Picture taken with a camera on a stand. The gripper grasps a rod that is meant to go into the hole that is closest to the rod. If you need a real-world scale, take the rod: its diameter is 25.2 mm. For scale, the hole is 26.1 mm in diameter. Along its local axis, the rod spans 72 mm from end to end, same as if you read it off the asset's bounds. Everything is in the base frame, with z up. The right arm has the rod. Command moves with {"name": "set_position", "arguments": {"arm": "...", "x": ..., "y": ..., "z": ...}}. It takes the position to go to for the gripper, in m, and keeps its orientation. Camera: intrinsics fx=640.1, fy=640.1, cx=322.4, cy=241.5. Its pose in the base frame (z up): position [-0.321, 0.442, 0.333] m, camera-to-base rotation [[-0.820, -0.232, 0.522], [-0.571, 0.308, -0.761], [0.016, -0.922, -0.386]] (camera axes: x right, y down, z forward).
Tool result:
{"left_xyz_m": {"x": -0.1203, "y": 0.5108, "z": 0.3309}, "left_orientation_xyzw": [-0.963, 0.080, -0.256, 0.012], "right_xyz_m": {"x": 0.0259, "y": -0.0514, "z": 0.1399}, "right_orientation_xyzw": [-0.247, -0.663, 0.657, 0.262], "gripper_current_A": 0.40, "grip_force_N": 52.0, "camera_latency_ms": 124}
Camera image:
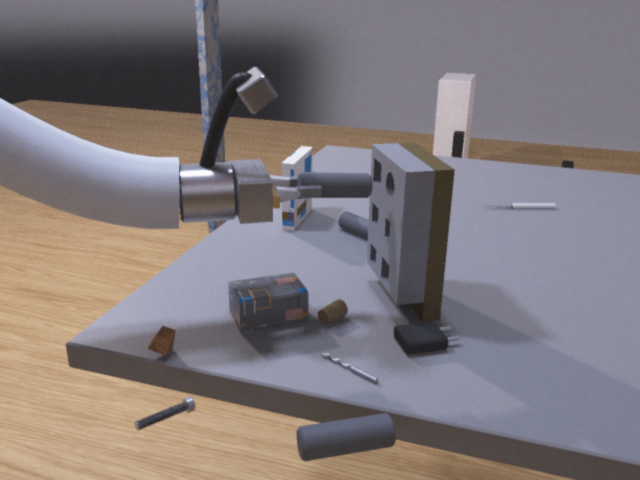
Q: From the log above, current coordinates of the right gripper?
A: {"x": 0.0259, "y": -0.0514, "z": 0.1399}
